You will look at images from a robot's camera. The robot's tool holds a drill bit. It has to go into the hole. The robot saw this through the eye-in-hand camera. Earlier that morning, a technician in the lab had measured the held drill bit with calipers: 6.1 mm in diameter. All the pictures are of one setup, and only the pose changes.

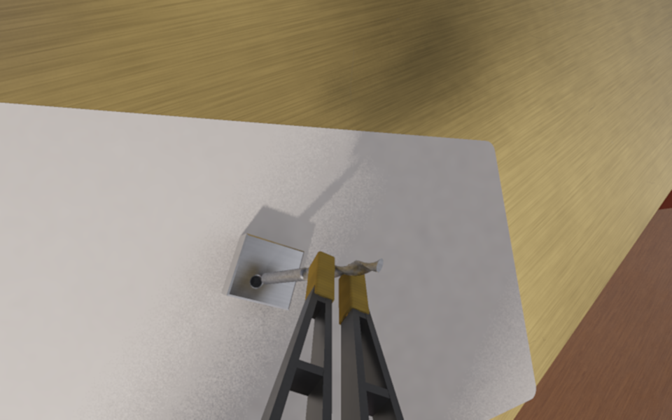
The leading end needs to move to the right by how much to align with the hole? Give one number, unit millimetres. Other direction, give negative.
-3.8
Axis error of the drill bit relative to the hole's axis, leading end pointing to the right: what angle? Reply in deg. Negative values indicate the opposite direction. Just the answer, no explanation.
-15.3
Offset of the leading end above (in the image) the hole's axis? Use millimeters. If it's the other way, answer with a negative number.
+1.7
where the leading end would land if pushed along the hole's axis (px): x=263, y=278
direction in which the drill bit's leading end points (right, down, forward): [-0.66, 0.21, 0.72]

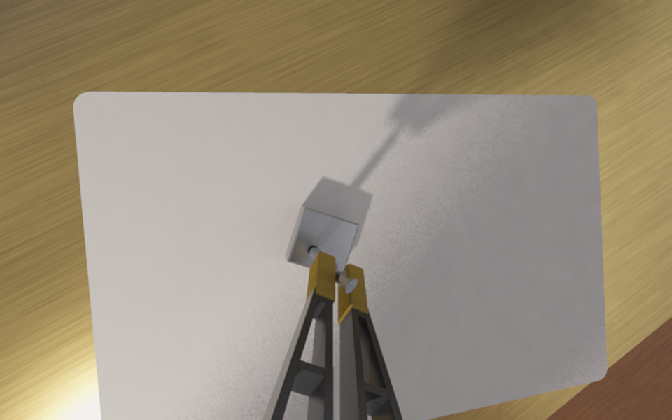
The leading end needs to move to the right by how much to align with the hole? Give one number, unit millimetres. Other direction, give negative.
+0.2
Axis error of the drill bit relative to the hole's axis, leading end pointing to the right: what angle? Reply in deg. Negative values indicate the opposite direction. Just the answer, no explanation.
0.0
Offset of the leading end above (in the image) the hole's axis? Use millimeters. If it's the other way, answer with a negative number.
-0.1
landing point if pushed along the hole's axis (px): x=313, y=251
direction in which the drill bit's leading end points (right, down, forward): [-0.22, -0.02, 0.98]

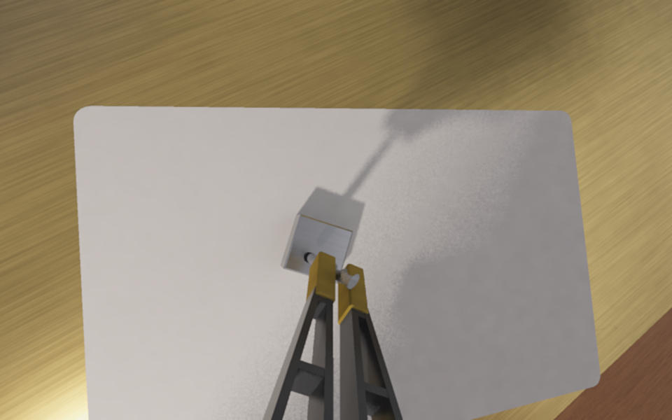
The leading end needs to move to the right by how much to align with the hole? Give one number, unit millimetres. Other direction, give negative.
-0.1
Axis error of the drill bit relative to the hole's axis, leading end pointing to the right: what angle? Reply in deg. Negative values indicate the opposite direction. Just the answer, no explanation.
+0.4
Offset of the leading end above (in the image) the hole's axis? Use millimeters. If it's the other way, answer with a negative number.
+0.2
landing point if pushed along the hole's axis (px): x=309, y=257
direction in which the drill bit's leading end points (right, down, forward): [-0.24, 0.05, 0.97]
